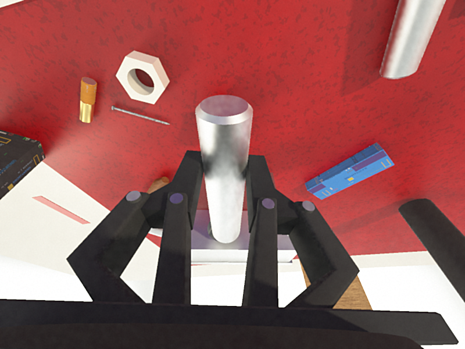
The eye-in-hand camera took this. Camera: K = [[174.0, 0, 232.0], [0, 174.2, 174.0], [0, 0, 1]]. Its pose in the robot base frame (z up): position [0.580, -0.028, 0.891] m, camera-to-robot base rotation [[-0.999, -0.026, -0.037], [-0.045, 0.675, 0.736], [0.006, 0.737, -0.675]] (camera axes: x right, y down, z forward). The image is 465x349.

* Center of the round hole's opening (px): (221, 227)
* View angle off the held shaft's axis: 26°
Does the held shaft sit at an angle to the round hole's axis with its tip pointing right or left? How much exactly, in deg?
1° right
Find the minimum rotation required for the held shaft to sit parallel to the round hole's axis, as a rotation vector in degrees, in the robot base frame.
[-1, 0, -1]
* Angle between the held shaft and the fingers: 88°
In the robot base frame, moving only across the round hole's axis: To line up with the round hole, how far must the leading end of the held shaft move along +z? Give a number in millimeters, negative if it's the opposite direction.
-6.1
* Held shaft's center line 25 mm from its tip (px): (225, 214)
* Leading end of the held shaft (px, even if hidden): (226, 230)
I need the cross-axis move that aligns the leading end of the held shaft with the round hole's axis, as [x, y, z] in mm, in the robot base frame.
[4.1, 0.0, -6.1]
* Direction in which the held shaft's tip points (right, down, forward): [-0.02, 0.69, 0.72]
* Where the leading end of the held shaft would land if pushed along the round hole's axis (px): (225, 234)
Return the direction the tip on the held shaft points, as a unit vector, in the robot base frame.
[-0.03, 1.00, 0.02]
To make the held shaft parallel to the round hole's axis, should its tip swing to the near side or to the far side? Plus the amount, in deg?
1° to the far side
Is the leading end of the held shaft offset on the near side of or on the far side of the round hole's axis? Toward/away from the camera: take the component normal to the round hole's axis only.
Near side
